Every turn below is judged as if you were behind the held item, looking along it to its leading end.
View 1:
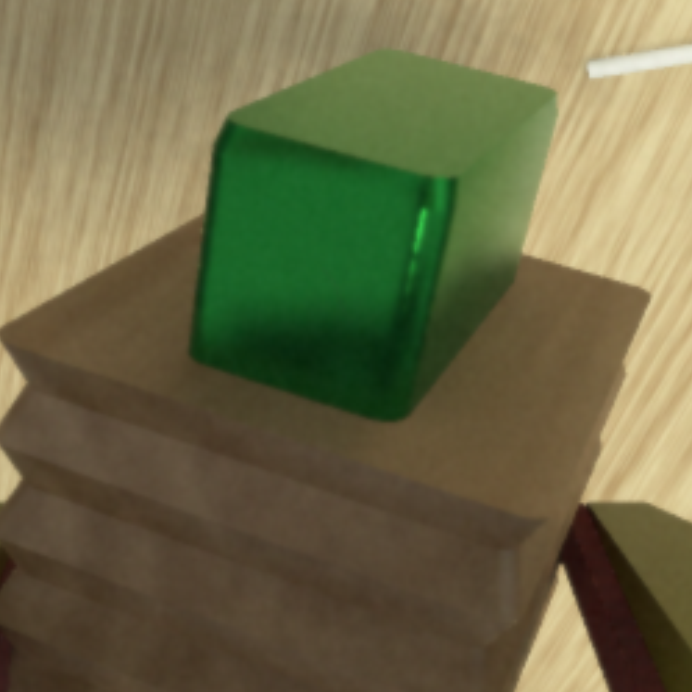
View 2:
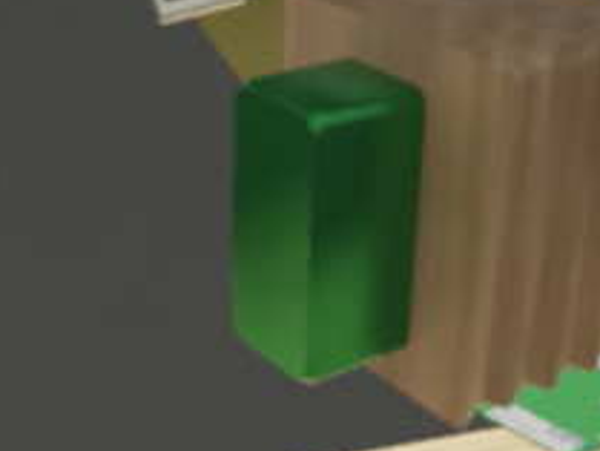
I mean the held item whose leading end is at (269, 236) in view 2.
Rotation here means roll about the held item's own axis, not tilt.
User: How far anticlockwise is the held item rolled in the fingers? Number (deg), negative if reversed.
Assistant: 22
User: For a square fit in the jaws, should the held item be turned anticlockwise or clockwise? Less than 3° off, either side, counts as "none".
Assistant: Clockwise
